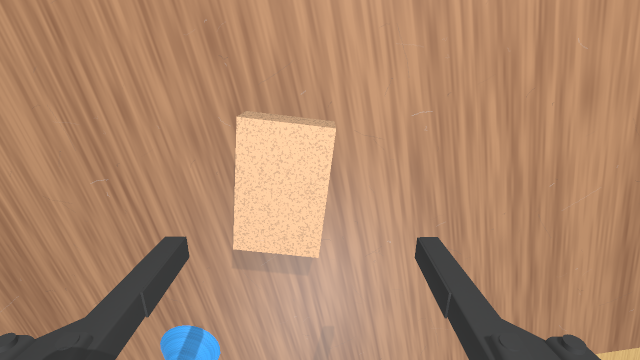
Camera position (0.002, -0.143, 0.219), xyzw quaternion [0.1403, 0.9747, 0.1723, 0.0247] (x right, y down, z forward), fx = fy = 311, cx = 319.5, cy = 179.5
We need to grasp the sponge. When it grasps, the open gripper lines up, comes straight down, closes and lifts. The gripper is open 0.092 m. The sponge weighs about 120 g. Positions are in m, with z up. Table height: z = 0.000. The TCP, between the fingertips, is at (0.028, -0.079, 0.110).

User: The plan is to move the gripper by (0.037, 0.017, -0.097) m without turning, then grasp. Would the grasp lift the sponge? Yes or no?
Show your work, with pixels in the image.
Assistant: Open fingertips: (203, 205) and (330, 206)
Their height above the table: 0.013 m
Way in: clear.
The fingers overlap it by 0.013 m from their tips.
Width at the pads: 0.063 m
Once gripped, the pads press on it about 10° from head-on.
Weight: about 120 g
Center of mass: (283, 186), 0.015 m horizontally from the middle of where it's gripped
The pads can hold that.
Answer: Yes
